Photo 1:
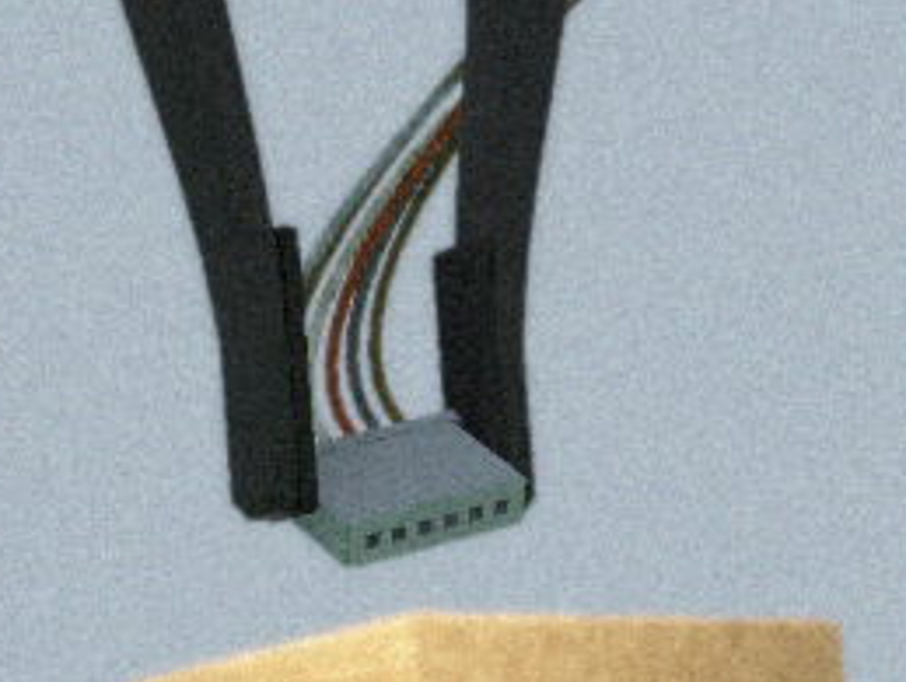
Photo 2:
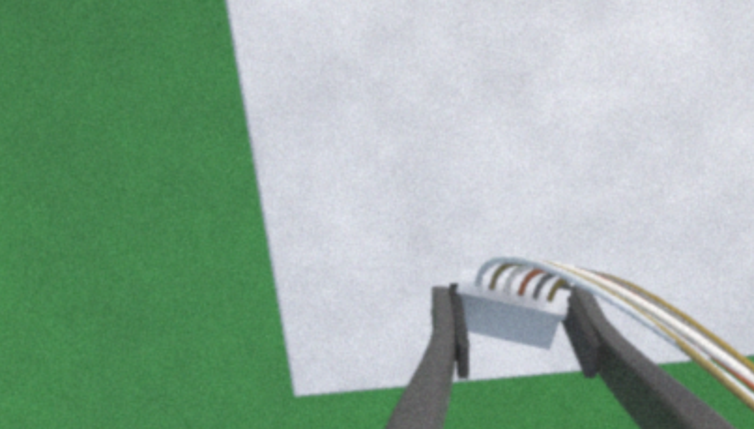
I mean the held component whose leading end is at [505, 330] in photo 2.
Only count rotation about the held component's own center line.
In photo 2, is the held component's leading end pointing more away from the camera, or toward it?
Away
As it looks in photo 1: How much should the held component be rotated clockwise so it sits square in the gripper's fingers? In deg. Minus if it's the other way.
+15.2
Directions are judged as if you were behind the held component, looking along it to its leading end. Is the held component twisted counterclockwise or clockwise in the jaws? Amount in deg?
Clockwise, 15.2 degrees
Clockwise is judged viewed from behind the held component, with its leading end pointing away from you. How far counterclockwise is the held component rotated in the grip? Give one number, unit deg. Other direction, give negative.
-15.2
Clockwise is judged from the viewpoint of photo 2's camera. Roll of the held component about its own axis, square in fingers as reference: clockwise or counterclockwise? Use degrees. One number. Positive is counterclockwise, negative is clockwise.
-15.2
